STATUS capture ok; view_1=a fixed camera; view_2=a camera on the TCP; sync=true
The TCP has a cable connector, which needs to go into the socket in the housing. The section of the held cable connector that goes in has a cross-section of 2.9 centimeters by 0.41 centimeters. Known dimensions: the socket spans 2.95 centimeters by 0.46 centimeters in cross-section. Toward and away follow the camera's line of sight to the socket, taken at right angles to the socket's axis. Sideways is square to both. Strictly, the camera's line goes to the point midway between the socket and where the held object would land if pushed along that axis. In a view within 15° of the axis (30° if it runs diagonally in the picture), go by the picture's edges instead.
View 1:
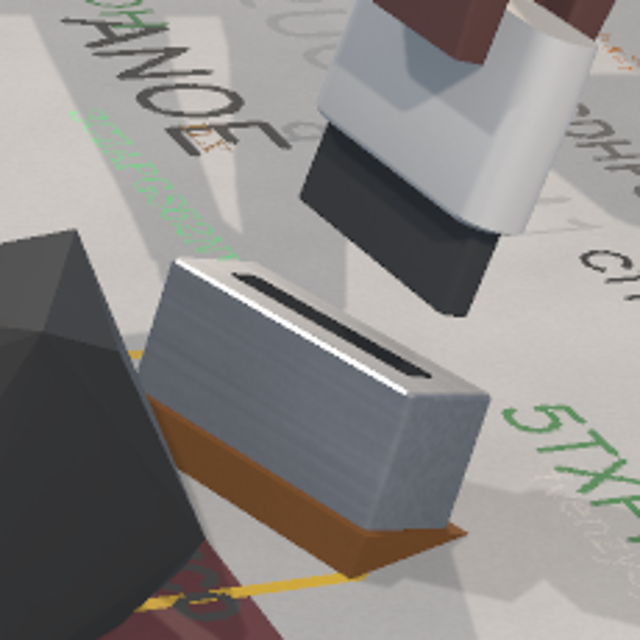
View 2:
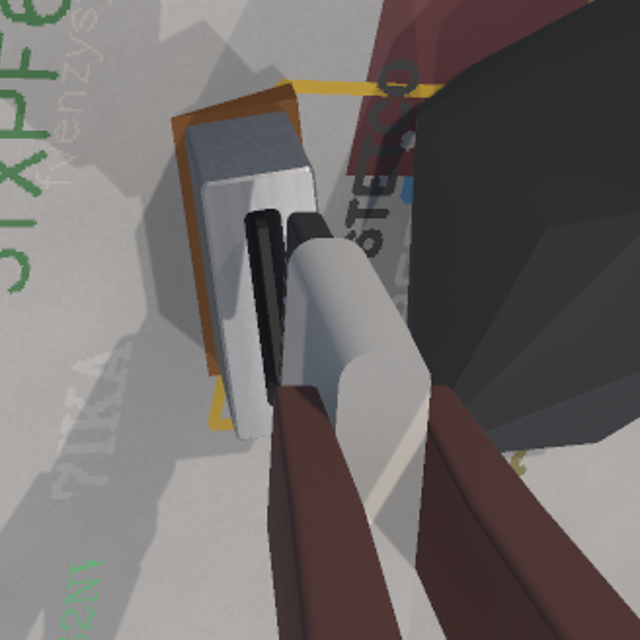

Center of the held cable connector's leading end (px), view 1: [379, 256]
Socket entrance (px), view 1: [329, 324]
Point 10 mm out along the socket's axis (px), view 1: [357, 239]
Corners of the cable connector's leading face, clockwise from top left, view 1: [294, 196], [323, 200], [470, 319], [440, 315]
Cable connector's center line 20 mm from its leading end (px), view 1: [448, 86]
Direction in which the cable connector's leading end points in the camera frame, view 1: [-0.35, 0.88, 0.32]
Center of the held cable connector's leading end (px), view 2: [298, 325]
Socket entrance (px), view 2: [274, 310]
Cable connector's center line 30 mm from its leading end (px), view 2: [370, 498]
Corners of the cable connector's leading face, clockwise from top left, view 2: [287, 210], [323, 210], [309, 434], [275, 434]
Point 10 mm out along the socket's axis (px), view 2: [291, 361]
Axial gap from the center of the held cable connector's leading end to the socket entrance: 9.9 mm
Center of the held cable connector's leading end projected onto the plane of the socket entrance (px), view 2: [280, 276]
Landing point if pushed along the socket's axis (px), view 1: [351, 341]

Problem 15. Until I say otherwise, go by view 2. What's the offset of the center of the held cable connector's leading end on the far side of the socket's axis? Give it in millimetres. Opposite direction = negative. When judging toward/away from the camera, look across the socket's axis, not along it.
-4.5

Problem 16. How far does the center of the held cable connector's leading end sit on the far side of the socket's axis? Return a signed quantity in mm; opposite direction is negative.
-4.5

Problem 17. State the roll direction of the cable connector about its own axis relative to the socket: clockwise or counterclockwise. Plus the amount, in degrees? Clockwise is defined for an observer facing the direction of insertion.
Clockwise, 10°

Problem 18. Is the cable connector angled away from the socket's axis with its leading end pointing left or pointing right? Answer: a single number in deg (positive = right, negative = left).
-1

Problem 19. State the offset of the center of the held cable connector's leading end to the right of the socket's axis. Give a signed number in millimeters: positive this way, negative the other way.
2.2

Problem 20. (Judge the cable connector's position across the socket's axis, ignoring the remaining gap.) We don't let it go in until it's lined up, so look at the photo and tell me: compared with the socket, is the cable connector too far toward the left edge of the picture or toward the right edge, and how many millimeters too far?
Toward the right edge, 2.2 mm

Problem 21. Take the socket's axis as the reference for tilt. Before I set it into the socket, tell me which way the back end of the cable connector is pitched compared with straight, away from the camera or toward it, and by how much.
Toward the camera by 5°

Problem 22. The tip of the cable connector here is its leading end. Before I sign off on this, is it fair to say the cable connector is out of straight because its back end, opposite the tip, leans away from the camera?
No

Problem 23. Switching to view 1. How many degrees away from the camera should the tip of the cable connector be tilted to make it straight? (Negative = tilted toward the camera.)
-4°

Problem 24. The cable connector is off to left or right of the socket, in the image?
Right
